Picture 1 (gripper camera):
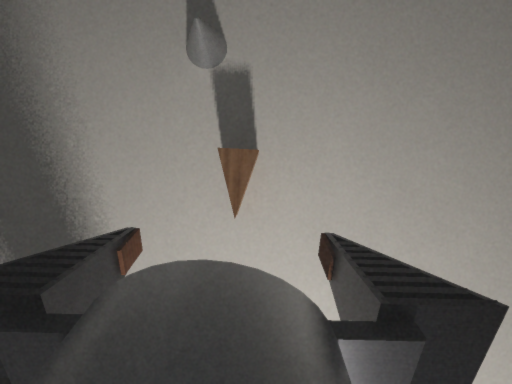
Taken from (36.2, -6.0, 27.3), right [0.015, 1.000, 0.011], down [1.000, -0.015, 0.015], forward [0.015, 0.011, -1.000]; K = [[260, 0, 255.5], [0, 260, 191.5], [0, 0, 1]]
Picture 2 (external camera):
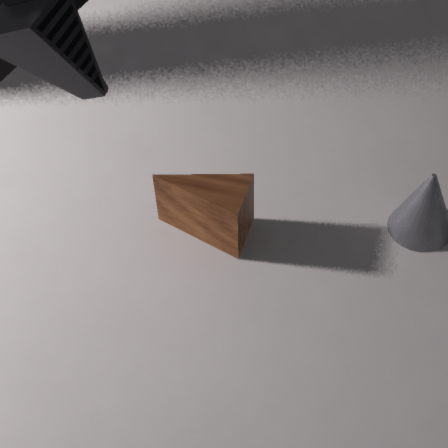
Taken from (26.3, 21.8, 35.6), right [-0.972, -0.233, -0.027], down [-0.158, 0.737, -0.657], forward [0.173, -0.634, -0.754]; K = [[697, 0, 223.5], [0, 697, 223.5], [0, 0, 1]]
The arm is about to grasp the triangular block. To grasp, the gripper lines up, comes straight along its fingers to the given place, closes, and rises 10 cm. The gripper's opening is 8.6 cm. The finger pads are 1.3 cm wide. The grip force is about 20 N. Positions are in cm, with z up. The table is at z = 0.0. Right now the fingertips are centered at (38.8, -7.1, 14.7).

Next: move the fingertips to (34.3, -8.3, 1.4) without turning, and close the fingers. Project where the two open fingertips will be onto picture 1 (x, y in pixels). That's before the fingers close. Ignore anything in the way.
(185, 167) and (272, 170)

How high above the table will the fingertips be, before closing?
1.4 cm

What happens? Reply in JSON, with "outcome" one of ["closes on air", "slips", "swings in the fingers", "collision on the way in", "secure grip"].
{"outcome": "secure grip"}

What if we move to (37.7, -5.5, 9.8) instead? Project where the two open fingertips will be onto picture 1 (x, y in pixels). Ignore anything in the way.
(197, 208) and (324, 212)

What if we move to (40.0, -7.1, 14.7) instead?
(142, 263) and (319, 268)
